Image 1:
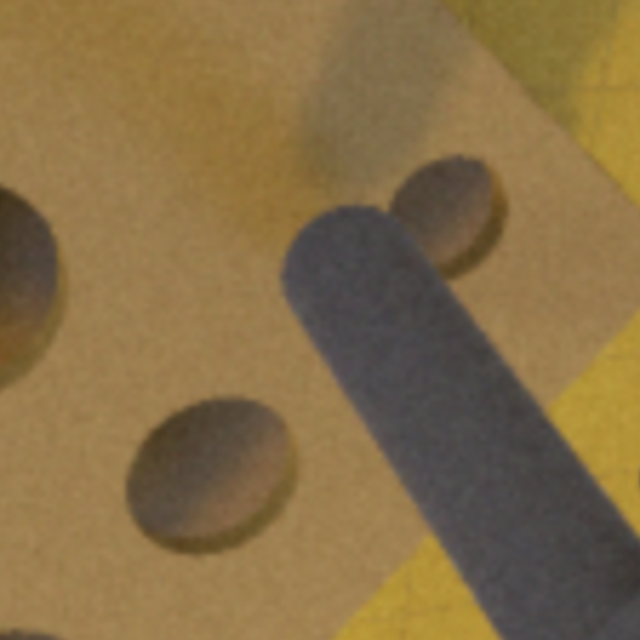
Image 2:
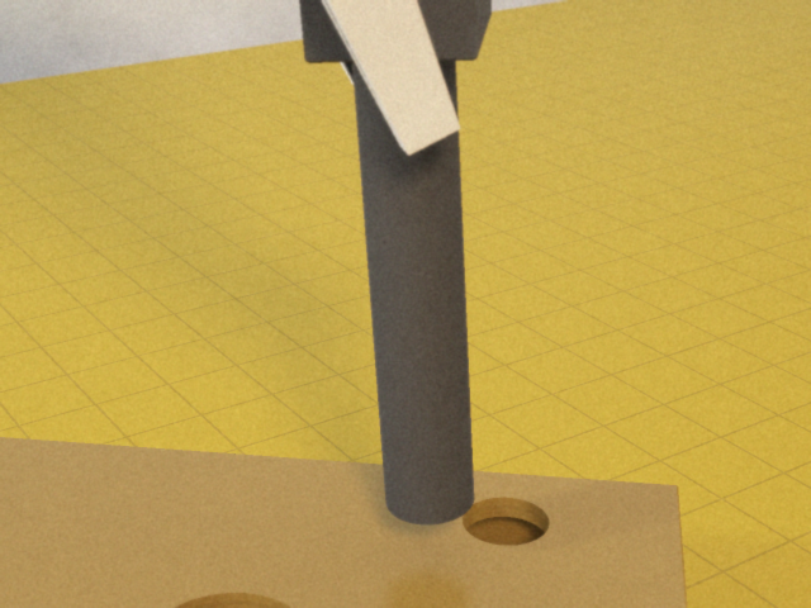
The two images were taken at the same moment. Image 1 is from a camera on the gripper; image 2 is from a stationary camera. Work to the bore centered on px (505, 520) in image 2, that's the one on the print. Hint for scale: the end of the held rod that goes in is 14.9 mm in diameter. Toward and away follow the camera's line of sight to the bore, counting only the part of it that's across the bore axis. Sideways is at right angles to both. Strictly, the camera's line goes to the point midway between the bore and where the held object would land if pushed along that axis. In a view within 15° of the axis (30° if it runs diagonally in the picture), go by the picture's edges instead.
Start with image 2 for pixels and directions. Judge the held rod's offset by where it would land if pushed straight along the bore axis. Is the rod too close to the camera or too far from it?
Too close

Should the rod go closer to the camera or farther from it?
Farther

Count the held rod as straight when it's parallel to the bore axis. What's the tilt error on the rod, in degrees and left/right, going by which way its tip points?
3° right

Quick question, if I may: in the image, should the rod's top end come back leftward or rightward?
It should come back 3° rightward.

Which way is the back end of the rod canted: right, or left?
It's canted left.

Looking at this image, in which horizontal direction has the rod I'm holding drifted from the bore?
To the left.

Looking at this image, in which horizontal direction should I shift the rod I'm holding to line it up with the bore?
To the right.

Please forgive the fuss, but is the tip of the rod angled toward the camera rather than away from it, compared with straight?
No

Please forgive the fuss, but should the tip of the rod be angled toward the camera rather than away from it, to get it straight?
Yes
